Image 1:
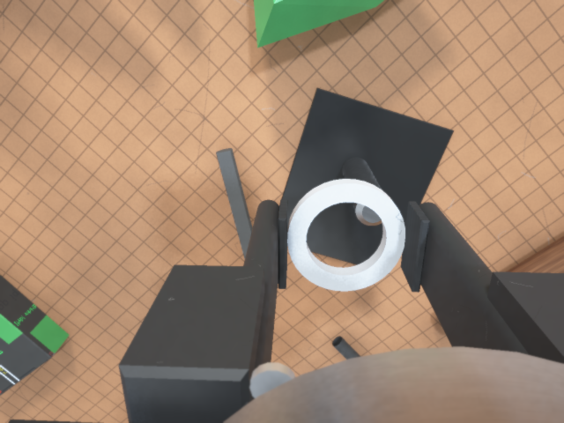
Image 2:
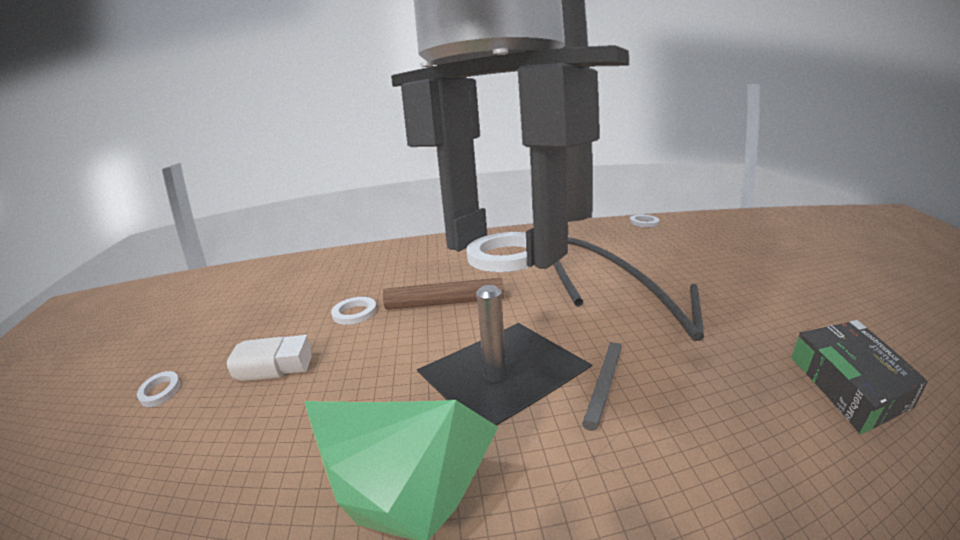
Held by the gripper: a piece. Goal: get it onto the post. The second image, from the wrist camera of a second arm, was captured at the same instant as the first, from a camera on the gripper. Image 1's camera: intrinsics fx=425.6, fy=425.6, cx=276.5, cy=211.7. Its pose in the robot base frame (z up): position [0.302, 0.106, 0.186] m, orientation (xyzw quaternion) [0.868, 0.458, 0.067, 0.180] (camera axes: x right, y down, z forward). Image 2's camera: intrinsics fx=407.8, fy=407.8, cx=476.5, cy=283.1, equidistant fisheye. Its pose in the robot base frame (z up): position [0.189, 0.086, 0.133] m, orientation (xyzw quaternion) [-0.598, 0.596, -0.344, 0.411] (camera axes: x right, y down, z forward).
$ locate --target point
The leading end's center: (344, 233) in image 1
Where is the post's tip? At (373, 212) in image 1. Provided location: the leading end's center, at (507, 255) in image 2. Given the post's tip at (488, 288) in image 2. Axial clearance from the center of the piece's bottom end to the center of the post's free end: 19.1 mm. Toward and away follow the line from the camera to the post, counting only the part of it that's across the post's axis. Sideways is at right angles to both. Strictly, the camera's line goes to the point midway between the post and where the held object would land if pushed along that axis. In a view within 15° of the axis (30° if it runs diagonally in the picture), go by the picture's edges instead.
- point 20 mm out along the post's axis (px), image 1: (384, 236)
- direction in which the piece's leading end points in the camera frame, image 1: [0.02, -0.35, 0.94]
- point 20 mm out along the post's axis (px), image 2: (485, 249)
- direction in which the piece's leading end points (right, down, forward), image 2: [0.11, 0.90, 0.43]
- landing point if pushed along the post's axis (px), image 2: (509, 294)
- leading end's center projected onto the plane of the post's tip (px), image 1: (338, 210)
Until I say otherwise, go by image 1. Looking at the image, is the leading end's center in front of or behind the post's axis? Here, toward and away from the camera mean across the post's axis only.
in front
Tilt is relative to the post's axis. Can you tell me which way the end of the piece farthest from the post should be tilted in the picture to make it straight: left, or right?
Left
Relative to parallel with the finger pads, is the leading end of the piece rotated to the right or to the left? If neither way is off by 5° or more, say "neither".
neither
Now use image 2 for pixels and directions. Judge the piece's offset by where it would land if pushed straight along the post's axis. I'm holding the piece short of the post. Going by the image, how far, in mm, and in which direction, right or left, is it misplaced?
9.4 mm, right
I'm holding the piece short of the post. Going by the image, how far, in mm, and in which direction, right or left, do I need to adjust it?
9.4 mm, left
